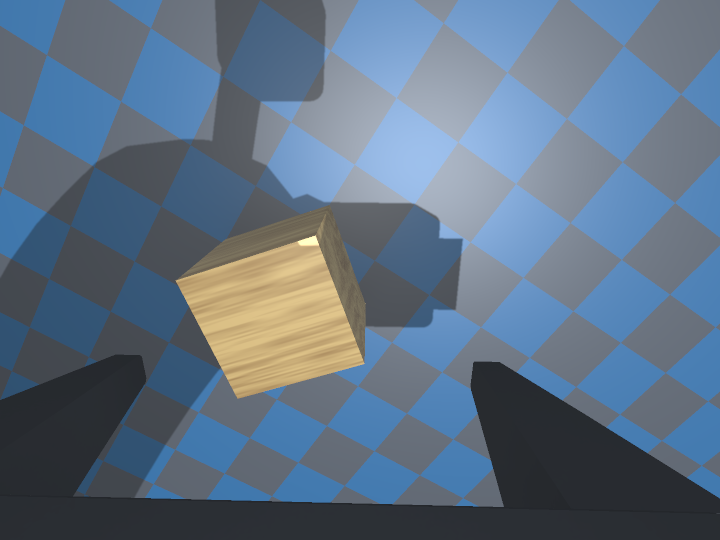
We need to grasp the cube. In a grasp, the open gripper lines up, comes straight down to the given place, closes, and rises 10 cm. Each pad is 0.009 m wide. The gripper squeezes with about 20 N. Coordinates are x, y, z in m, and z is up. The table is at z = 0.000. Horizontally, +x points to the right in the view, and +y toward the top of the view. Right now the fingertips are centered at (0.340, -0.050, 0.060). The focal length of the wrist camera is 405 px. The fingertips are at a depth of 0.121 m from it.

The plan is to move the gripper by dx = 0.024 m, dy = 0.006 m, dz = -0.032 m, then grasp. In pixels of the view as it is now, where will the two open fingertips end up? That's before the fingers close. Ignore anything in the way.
(252, 305) and (519, 309)

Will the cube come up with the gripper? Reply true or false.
false
